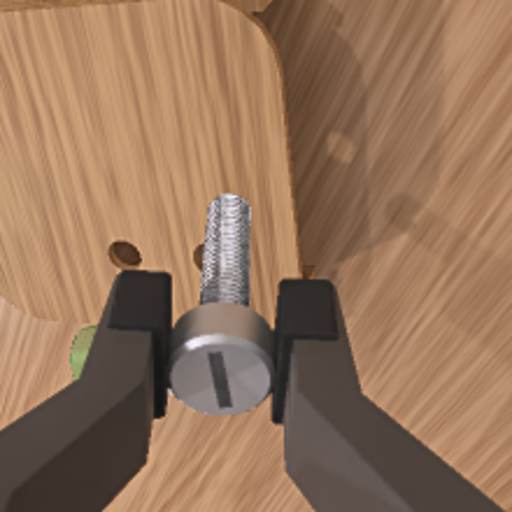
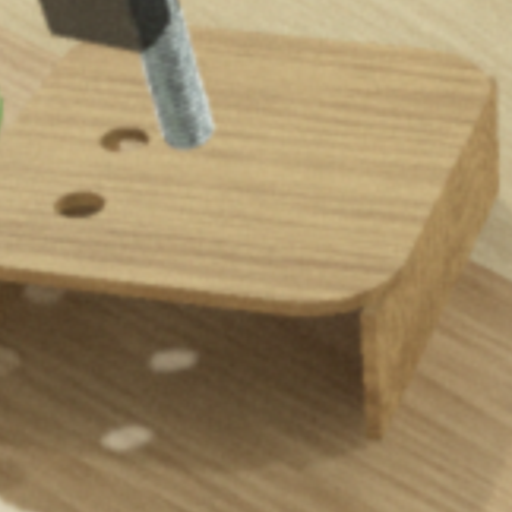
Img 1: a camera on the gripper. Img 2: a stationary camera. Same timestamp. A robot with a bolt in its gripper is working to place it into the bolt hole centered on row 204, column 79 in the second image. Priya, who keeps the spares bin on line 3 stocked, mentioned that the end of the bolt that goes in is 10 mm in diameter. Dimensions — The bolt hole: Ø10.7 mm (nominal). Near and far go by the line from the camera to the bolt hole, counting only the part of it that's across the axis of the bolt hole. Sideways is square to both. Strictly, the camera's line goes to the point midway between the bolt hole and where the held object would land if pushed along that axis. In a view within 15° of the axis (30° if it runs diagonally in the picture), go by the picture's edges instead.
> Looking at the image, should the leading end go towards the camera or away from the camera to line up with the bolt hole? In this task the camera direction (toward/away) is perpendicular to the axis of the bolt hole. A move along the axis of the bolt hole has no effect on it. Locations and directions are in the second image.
Away
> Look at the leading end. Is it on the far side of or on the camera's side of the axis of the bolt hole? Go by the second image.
Camera's side
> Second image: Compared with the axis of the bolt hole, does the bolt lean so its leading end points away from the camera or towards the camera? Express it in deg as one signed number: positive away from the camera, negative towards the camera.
+13
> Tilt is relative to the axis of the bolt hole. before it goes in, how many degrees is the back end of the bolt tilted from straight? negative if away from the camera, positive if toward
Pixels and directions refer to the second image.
+13°
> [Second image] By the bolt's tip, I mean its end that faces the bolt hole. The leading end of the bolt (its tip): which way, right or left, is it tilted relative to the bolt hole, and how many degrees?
Right, 8°
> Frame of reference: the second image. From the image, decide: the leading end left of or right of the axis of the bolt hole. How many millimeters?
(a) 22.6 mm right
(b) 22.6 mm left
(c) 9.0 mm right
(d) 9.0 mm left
a
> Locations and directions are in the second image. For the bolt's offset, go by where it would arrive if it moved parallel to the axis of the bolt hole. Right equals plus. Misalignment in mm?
22.6 mm
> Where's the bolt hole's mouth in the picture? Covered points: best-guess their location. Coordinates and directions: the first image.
(210, 259)
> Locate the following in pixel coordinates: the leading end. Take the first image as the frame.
(229, 211)
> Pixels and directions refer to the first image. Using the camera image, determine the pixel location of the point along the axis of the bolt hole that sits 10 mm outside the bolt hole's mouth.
(199, 278)
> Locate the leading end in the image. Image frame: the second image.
(188, 134)
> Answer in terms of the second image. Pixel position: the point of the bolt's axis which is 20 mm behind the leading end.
(167, 56)
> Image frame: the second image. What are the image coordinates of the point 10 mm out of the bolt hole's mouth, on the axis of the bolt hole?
(75, 162)
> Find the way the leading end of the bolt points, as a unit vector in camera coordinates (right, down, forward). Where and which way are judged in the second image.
[0.19, 0.75, 0.63]
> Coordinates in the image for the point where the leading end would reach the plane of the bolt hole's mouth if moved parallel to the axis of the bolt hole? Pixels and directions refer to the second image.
(199, 273)
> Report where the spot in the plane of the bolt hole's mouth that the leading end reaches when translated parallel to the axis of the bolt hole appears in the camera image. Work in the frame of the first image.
(264, 152)
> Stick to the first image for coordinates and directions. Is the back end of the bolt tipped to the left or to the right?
right
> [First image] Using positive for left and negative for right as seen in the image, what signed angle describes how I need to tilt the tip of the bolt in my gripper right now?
-14°
